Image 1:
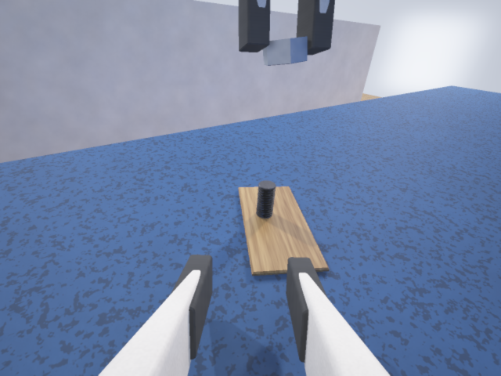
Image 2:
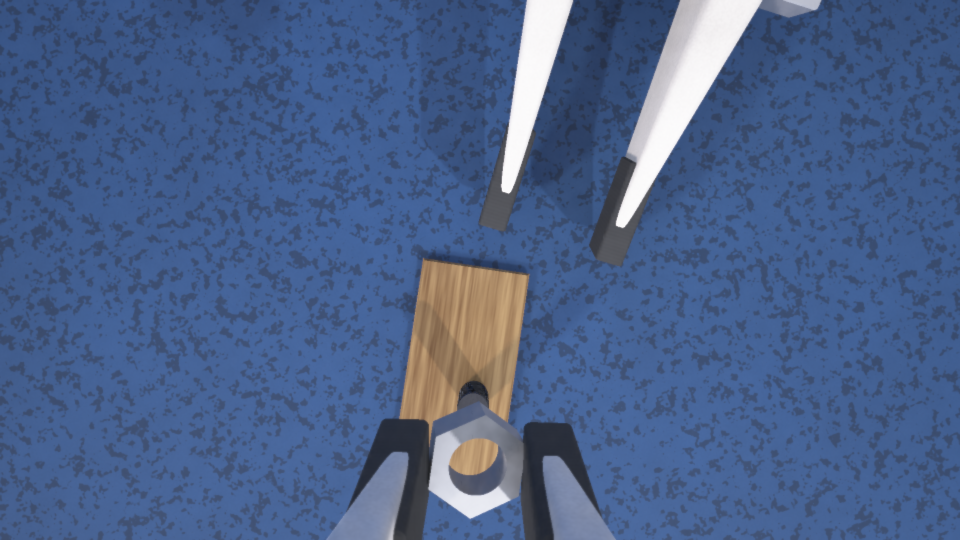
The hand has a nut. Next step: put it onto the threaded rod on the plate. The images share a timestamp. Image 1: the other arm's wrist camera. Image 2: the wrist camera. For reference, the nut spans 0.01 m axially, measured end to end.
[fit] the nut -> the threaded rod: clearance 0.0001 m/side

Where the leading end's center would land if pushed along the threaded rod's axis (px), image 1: (270, 190)
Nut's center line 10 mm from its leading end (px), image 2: (477, 466)
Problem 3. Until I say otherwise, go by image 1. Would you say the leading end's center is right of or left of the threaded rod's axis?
Right
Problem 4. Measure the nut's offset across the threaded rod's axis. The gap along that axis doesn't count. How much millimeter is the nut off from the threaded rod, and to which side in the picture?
2 mm to the right
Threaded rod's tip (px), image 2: (473, 408)
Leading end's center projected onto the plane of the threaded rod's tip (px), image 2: (474, 387)
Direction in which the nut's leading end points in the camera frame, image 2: [-0.14, -0.07, 0.99]
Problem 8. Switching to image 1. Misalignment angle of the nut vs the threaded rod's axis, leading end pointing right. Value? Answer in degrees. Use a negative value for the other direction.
+9
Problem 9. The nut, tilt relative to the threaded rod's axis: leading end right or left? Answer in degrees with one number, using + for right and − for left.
+9
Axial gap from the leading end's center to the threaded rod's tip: 0.074 m
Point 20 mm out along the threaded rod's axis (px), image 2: (472, 422)
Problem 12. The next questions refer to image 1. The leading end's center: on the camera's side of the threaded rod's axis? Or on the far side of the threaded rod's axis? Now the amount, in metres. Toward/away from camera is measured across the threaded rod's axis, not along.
Camera's side, 0.007 m
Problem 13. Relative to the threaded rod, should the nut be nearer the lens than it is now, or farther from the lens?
Farther
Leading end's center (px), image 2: (471, 448)
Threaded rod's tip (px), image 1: (267, 184)
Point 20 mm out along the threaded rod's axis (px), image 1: (270, 156)
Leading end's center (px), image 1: (284, 62)
